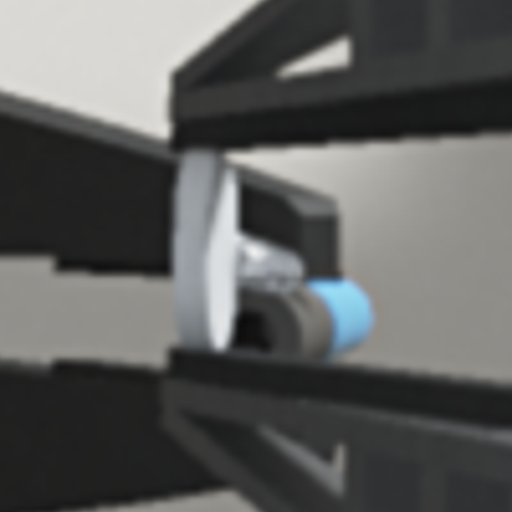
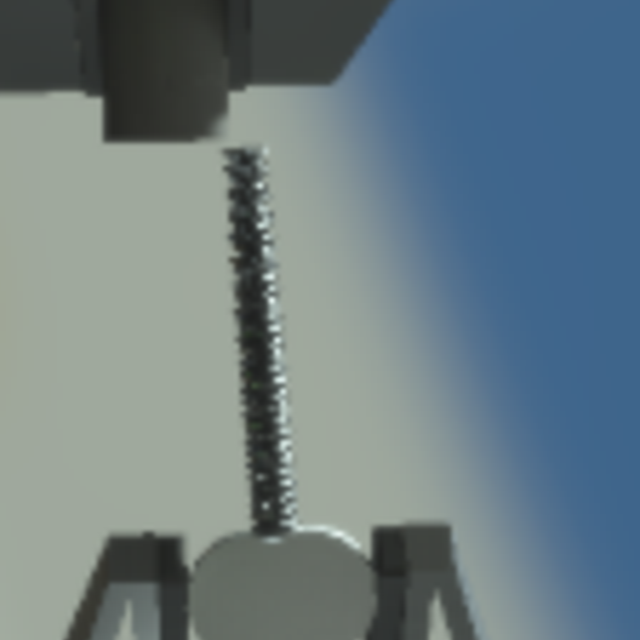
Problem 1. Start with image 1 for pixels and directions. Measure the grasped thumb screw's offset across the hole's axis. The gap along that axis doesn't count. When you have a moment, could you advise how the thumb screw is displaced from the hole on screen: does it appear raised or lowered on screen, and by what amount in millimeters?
Raised, 5.9 mm

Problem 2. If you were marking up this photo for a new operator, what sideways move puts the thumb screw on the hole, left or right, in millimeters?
Left, 3.0 mm

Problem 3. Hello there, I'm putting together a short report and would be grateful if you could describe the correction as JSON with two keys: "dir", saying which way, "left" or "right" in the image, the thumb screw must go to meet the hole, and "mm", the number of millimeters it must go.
{"dir": "left", "mm": 3.0}

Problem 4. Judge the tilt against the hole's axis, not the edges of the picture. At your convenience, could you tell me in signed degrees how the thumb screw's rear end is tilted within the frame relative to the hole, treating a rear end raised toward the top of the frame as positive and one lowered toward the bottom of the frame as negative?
+3.1°

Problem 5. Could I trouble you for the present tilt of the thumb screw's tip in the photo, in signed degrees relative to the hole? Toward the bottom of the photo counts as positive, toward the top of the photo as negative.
+3.1°

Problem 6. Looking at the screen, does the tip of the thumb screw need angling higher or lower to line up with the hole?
Higher
